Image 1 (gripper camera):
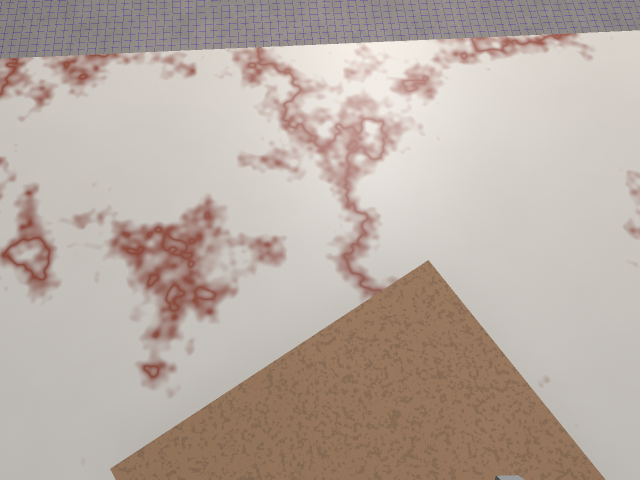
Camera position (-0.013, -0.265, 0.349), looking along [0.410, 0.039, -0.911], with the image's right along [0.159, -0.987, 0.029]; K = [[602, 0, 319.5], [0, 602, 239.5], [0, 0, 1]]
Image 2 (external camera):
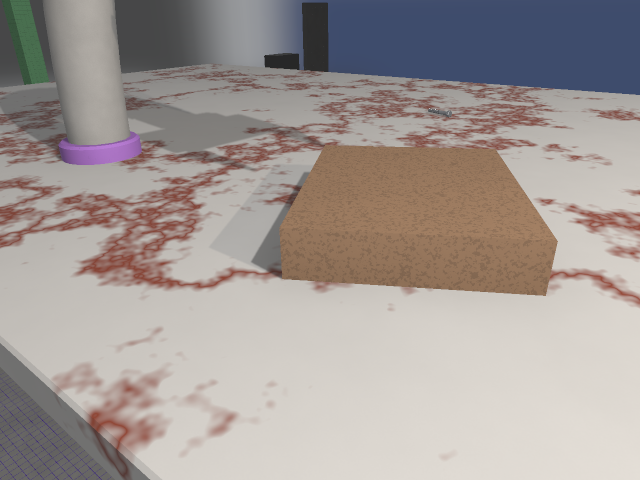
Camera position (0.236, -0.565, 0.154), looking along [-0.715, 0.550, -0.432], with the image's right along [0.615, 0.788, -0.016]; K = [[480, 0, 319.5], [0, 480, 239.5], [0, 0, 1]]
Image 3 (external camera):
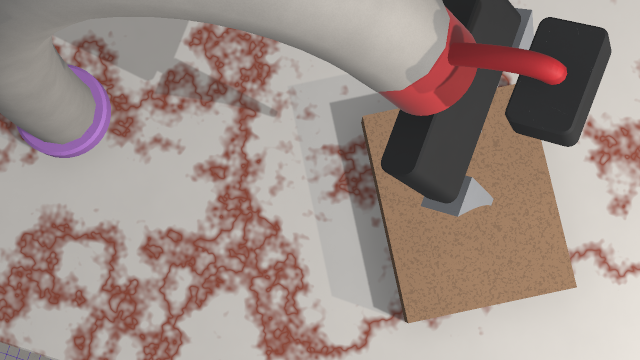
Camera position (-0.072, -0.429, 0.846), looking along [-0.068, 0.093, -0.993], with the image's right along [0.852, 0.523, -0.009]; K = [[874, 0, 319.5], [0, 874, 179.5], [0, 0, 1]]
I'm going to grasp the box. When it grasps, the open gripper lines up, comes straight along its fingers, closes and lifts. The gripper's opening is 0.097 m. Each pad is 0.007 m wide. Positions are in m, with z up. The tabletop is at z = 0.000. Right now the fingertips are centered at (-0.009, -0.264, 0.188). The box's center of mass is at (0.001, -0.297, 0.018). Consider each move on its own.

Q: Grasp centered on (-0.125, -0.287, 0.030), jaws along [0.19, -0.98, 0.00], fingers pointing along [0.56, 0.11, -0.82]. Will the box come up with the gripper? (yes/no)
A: no

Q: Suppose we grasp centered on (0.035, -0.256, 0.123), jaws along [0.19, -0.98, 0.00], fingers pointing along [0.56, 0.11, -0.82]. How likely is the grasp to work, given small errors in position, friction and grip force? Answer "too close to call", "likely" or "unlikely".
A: unlikely
